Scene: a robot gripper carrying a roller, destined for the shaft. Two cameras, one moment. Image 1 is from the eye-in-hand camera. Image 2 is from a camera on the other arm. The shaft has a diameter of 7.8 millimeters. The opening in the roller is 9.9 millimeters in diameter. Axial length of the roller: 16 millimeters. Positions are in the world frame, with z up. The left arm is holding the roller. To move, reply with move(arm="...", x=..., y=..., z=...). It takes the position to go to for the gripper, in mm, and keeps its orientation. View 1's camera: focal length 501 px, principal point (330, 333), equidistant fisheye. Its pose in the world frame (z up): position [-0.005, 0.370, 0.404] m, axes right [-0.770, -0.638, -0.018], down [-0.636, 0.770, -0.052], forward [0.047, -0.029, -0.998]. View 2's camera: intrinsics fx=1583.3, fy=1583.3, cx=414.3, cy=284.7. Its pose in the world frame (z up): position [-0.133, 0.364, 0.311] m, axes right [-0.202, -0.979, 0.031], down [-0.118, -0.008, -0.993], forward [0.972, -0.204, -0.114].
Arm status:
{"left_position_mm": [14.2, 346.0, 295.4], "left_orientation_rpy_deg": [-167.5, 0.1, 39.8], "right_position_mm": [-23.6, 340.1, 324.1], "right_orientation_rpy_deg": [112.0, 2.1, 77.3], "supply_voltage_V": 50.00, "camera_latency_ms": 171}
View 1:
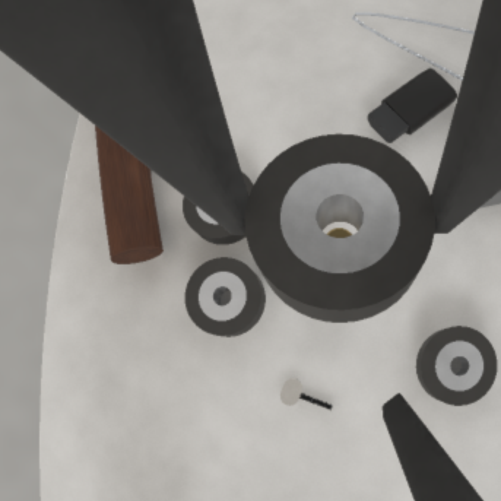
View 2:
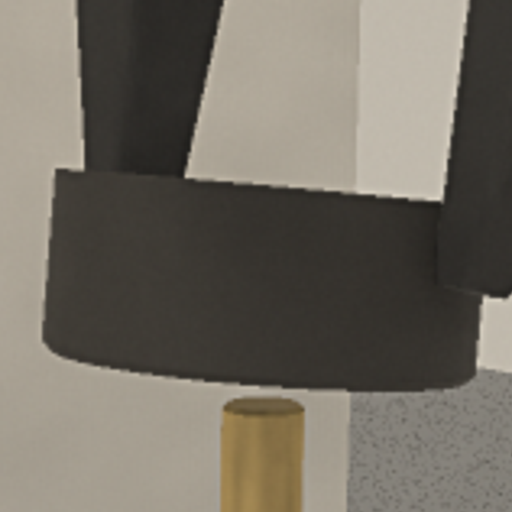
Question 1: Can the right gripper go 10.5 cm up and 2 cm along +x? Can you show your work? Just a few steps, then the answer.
Now at [-23.6, 340.1, 324.1]
Move by [20.0, 0.0, 105.0]
x: -23.6 + 20.0 = -3.6
y: 340.1 + 0.0 = 340.1
z: 324.1 + 105.0 = 429.1
=> move(arm="right", x=-3.6, y=340.1, z=429.1)
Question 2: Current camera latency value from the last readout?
171 ms
